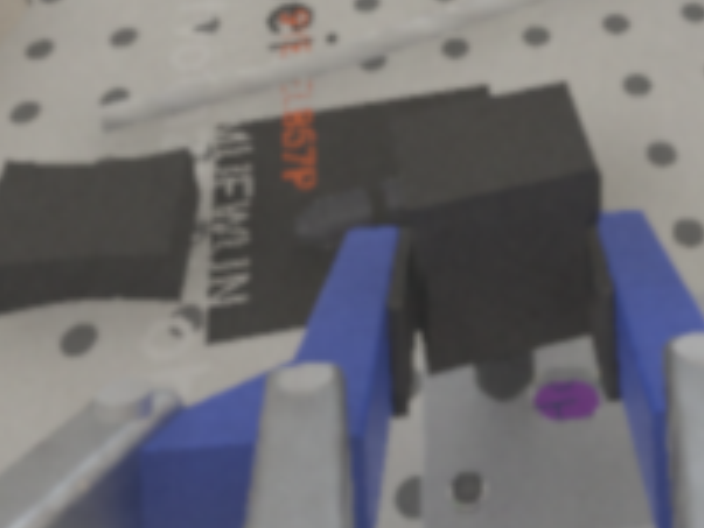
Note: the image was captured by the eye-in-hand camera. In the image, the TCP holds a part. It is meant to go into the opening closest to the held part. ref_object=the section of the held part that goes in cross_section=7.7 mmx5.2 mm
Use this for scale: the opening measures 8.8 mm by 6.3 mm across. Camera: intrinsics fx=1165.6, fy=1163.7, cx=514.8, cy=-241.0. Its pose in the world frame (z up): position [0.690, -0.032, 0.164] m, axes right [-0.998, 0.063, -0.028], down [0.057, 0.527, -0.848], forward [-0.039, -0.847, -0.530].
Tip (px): (506, 391)
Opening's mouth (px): (566, 393)
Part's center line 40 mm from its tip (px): (493, 185)
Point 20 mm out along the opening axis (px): (566, 298)
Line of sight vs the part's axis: 29.4°
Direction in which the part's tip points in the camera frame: [0.03, 0.85, 0.53]
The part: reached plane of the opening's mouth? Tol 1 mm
Yes
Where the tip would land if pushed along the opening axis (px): (506, 392)
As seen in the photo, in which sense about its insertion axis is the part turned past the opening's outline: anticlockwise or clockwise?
anticlockwise
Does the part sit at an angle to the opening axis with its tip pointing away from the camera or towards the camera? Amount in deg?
Away, 0.1°
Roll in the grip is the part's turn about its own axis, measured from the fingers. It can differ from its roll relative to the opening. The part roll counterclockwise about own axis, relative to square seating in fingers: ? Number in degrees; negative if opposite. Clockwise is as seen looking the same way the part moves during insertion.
+10.1
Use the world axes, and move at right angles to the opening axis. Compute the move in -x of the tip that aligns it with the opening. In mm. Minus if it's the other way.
+8
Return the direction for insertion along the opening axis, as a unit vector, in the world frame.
[0.00, 0.00, -1.00]
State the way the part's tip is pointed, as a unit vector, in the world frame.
[0.00, 0.00, -1.00]
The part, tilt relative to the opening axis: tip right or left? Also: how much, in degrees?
Right, 0.1°
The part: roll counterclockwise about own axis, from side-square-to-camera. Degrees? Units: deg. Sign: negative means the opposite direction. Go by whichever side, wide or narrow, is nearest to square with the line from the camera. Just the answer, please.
+9.9
